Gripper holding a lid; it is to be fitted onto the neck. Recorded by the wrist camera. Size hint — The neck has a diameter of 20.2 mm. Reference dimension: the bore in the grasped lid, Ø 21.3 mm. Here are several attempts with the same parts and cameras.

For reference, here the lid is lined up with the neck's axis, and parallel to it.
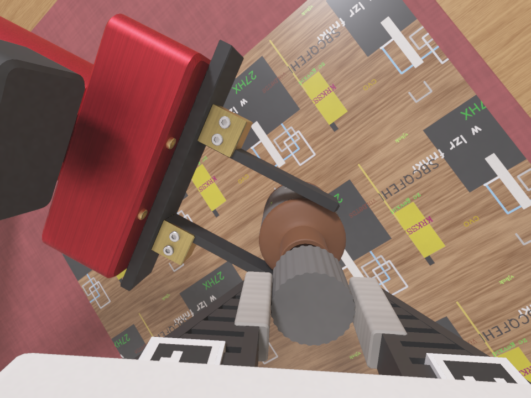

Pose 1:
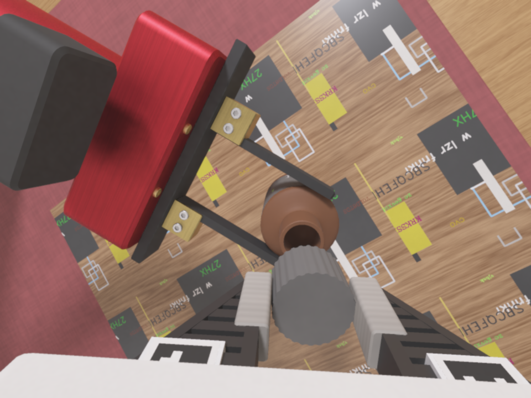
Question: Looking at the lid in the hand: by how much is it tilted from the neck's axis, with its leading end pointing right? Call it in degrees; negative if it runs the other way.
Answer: -3
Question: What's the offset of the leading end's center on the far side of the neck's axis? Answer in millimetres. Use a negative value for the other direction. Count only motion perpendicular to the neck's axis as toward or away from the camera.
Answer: +1.8
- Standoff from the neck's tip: 28.3 mm

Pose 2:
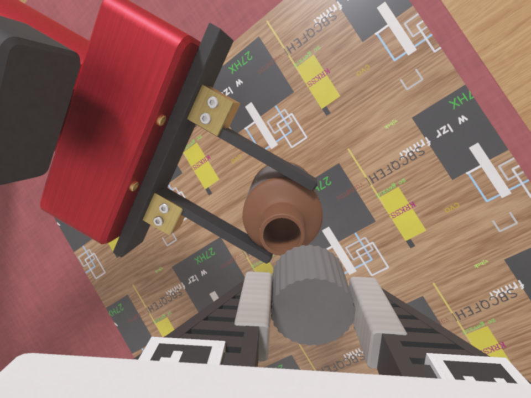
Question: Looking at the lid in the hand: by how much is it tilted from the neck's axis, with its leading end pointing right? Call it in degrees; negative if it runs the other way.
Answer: 0
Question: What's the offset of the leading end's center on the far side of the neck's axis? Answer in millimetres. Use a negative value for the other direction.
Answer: +4.6
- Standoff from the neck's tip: 25.6 mm

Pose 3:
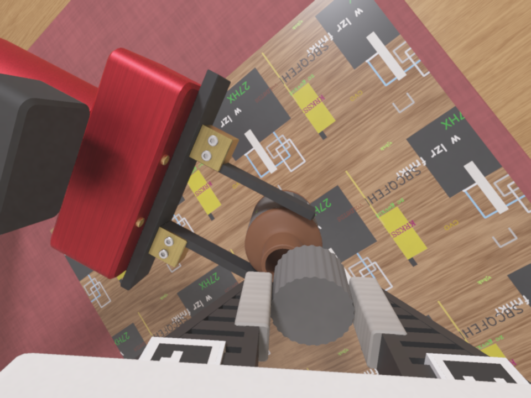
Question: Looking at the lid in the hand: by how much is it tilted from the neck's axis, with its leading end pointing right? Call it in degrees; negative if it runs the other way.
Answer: +3
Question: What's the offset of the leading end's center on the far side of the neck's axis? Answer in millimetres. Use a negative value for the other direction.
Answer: -8.6
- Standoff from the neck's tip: 26.5 mm

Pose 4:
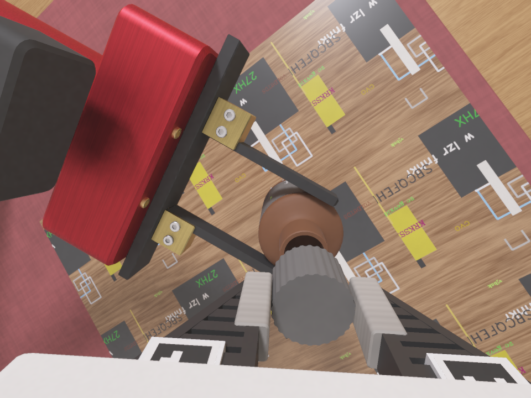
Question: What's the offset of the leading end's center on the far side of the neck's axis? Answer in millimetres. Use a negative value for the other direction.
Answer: +1.9
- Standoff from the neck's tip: 15.5 mm

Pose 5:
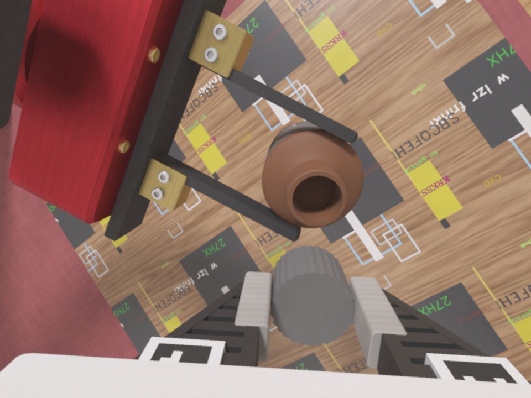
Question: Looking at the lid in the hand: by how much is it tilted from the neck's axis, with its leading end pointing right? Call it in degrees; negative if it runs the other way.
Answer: -1
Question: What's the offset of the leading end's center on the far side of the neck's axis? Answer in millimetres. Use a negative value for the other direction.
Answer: +28.6
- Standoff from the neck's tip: 1.0 mm

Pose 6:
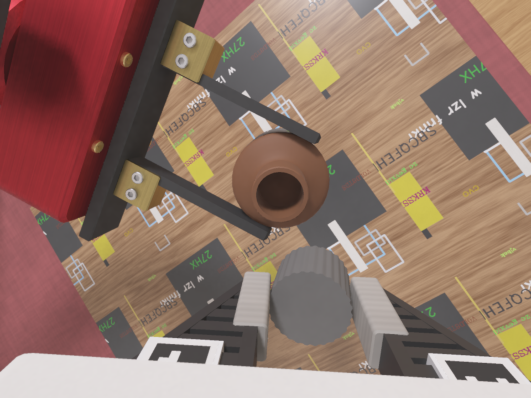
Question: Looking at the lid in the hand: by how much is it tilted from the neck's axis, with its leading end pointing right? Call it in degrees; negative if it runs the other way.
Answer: +8
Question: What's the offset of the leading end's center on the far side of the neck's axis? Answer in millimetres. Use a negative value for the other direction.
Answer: +31.3
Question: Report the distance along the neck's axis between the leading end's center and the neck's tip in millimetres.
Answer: Unclear from nearly end-on: probably 0 to 6 mm. A side view would help.
